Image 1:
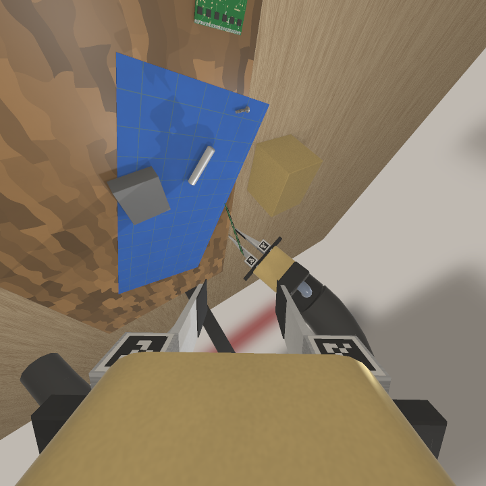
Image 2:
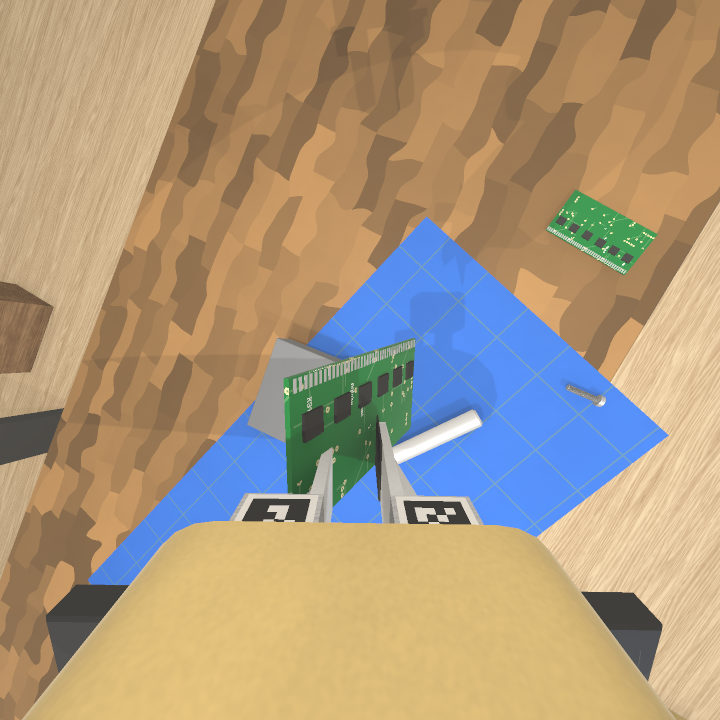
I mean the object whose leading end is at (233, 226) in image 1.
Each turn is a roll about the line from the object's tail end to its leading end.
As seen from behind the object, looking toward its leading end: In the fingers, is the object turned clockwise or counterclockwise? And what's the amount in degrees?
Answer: Counterclockwise, 30°
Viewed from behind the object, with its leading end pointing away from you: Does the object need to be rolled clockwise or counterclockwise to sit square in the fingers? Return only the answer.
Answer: Clockwise
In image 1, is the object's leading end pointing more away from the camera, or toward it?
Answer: Toward
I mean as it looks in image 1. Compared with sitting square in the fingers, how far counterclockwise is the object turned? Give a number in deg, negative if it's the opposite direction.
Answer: -30
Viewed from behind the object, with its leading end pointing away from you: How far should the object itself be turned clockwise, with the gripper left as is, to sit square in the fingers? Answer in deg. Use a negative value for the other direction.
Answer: 30
